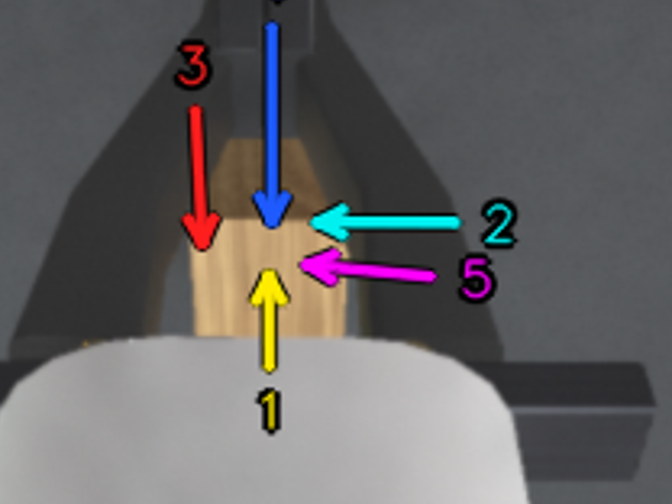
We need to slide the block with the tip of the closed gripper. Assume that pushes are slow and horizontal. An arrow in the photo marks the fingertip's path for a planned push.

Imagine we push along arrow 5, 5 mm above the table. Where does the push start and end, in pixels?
From [431, 276] to [307, 264]

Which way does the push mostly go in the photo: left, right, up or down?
left

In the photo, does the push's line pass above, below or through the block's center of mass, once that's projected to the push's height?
Below it

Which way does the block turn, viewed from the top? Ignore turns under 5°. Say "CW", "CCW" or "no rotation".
CW
